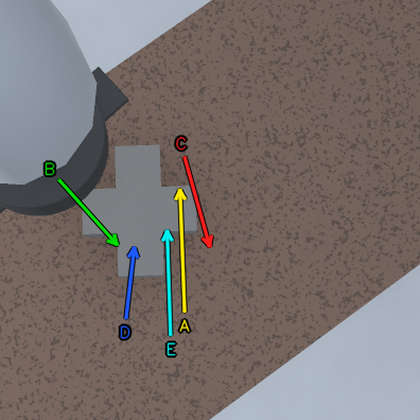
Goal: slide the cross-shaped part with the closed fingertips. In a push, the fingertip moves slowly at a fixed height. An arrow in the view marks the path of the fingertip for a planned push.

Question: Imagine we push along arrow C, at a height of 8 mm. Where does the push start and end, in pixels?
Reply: From (184, 157) to (209, 245)

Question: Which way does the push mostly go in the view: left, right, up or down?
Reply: down

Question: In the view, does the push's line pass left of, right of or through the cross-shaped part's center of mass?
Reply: Right of it

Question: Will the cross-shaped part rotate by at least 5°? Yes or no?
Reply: Yes
